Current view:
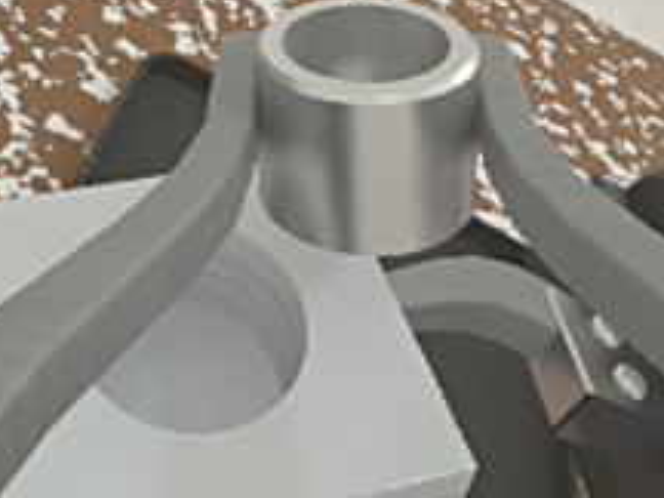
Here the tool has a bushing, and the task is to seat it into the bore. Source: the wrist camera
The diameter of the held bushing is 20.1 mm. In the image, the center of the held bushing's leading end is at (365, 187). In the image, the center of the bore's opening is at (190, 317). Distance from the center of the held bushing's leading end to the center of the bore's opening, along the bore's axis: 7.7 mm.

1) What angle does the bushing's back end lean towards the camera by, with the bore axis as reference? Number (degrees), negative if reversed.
-12.8
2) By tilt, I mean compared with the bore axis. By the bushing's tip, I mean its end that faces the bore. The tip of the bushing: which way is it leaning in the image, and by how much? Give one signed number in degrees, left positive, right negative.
-13.0°
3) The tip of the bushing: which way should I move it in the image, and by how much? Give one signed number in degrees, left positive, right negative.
13.0°
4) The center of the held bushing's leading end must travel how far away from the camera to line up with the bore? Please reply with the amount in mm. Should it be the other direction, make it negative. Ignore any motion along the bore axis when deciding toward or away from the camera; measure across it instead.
-12.9
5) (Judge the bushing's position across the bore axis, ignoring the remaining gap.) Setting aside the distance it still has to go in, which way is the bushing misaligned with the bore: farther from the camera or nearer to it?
Farther
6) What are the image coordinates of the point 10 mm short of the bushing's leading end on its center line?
(365, 89)
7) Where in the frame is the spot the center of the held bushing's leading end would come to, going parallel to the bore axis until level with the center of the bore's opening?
(349, 243)
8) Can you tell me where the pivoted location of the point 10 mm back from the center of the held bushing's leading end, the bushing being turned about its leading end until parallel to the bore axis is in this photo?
(388, 108)
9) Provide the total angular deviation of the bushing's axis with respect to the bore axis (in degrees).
18.2°
